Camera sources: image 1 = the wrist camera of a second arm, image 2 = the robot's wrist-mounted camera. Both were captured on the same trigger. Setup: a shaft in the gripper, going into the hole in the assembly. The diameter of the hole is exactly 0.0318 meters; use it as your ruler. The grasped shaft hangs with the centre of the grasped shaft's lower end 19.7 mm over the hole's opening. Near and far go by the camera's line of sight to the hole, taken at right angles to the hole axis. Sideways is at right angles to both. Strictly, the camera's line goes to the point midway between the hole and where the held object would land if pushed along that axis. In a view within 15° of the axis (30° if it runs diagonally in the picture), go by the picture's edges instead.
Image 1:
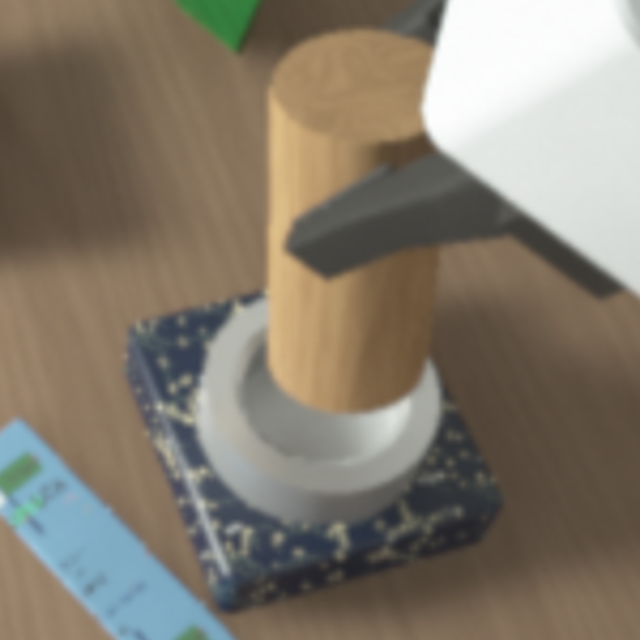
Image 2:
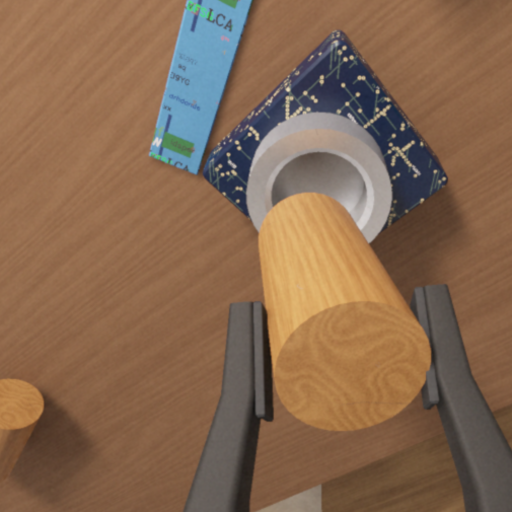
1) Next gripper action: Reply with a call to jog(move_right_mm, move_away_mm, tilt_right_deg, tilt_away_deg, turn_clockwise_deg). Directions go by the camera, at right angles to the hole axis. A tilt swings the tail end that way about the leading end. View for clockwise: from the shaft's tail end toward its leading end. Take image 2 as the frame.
jog(3.6, -3.1, -8, 10, 0)
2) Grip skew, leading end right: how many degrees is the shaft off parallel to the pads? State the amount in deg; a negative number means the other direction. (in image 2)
-9
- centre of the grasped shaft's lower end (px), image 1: (346, 355)
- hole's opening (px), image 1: (321, 387)
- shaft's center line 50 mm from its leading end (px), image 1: (360, 155)
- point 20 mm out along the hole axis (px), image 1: (337, 334)
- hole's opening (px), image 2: (319, 201)
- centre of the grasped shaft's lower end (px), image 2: (308, 241)
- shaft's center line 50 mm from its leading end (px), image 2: (339, 328)
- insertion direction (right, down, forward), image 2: [-0.02, -0.64, 0.77]
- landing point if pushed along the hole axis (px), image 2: (308, 209)
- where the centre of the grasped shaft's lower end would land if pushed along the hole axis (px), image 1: (330, 406)
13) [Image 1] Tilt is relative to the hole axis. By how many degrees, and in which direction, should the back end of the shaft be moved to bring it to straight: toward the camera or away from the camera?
9°, toward the camera
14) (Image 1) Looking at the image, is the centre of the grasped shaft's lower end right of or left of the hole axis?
right
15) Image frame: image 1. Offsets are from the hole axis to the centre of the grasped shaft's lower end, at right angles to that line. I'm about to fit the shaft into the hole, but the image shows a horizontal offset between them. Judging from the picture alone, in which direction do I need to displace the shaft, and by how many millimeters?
Left, 2.8 mm.
